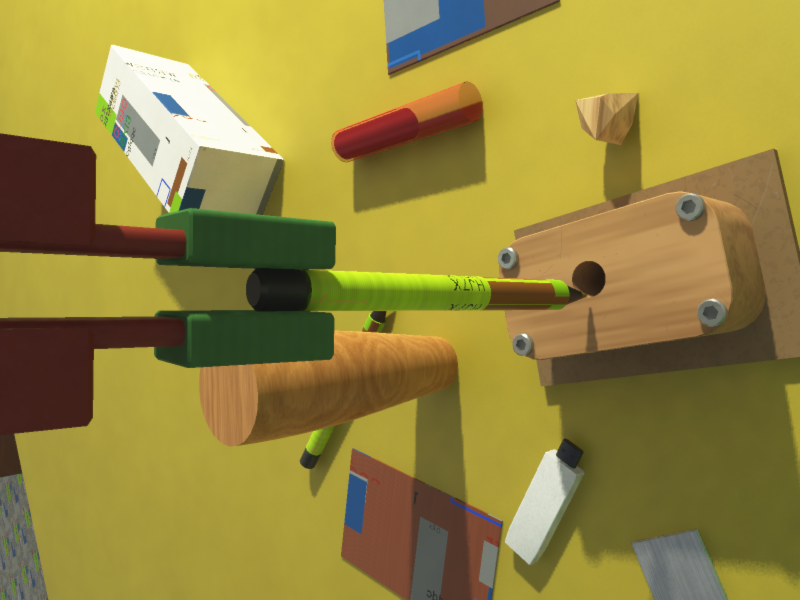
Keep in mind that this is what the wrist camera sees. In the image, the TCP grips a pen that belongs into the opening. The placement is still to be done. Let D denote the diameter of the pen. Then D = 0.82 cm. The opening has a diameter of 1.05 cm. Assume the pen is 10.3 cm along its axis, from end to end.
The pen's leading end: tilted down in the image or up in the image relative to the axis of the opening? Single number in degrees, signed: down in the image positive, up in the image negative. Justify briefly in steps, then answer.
Leading end at (586, 295)
50 mm back along its center line: (458, 293)
If it were straight, that would be at (480, 298)
The difference has a component of 5.2 px up in the image
At about 4.27 px/mm, that's 5.2 / 4.27 = 1.2 mm
Its tail end leans asin(1.2 / 50) = 1° that way, so its leading end points down in the image
Final answer: +1
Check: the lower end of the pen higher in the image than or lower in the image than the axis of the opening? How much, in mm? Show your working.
Leading end at (586, 295), opening at (588, 279)
Gap along the axis ≈ 1.8 mm
Pushed straight in, it lands at (589, 295)
Its miss has a component of 16.3 px down in the image
Scale that way ≈ 3.48 px/mm
Offset = 16.3 / 3.48 = 4.7 mm
Final answer: lower, 4.7 mm
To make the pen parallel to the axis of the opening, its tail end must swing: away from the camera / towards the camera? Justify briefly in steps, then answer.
Leading end at (586, 295)
50 mm back along its center line: (458, 293)
If it were straight, that would be at (480, 298)
The difference has a component of 22.8 px away from the camera
At about 3.39 px/mm, that's 22.8 / 3.39 = 6.7 mm
Its tail end leans asin(6.7 / 50) = 8° that way, so its leading end points towards the camera
Final answer: towards
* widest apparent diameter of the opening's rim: 37 px
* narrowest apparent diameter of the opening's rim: 33 px
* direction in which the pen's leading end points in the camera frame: [0.78, 0.01, 0.62]
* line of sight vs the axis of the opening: 28°
